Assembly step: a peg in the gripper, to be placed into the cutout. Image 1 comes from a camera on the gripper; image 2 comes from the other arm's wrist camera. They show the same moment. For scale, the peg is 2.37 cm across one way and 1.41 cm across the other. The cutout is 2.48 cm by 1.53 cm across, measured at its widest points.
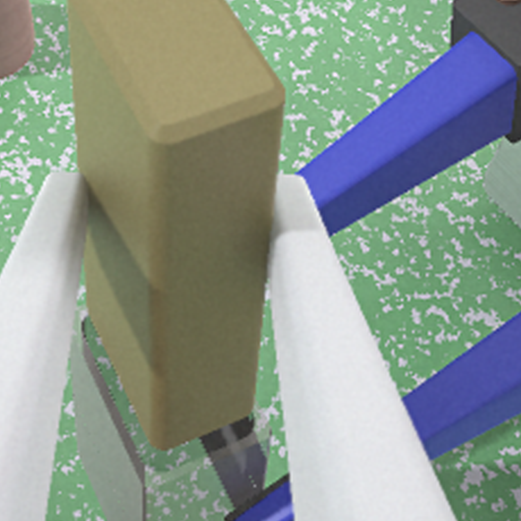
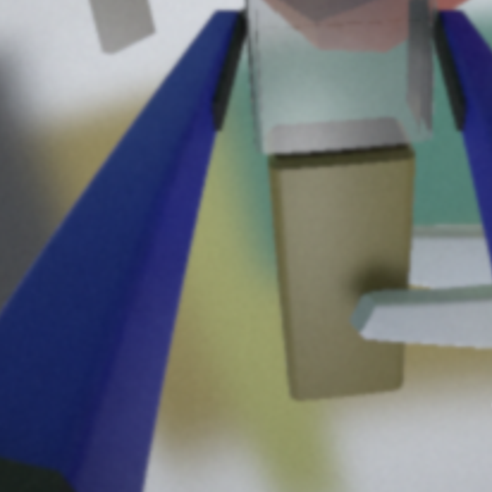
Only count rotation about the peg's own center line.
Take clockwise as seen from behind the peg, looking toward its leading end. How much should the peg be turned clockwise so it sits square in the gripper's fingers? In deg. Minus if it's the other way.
+25

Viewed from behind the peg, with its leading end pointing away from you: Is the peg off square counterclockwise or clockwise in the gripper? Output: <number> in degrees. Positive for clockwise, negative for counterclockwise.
-25

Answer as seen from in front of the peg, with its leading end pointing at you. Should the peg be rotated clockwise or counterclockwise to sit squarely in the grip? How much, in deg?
25 degrees counterclockwise
